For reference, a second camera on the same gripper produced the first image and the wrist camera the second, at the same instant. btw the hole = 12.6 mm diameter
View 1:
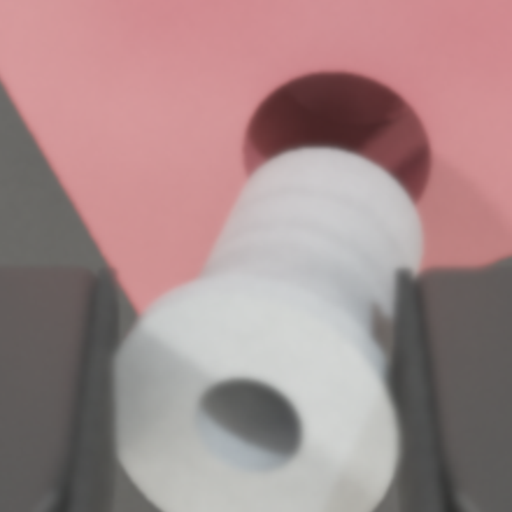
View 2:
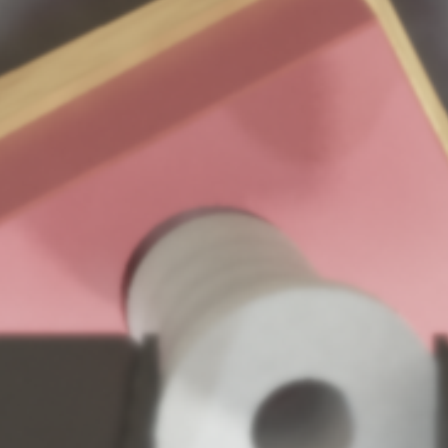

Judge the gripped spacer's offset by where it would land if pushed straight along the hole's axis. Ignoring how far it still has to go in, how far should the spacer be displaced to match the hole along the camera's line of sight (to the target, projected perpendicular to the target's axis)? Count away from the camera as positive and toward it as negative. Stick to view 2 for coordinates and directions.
+1.8 mm
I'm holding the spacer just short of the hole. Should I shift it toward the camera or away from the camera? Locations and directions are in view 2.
I should shift it away from the camera.
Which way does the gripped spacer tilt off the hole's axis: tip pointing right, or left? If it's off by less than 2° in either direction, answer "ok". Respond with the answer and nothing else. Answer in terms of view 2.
left
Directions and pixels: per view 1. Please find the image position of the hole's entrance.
[336, 156]
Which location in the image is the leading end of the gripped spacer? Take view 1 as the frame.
[327, 234]
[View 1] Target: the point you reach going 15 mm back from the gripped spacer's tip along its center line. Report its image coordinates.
[274, 363]
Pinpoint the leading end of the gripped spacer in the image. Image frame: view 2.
[222, 305]
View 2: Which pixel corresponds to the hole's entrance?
[213, 294]
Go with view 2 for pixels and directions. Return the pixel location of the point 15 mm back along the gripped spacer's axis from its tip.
[277, 389]
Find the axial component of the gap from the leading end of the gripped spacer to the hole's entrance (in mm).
7.2
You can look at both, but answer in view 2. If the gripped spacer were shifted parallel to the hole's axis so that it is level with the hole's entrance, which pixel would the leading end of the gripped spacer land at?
[212, 269]
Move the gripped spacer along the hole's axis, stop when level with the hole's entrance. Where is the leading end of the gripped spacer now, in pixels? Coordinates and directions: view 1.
[337, 180]
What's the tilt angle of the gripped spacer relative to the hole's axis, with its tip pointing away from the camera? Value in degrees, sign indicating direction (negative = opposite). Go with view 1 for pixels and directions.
-1
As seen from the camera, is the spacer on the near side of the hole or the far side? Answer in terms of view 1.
far
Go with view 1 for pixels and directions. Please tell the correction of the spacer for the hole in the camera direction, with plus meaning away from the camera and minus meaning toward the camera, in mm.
-1.8 mm
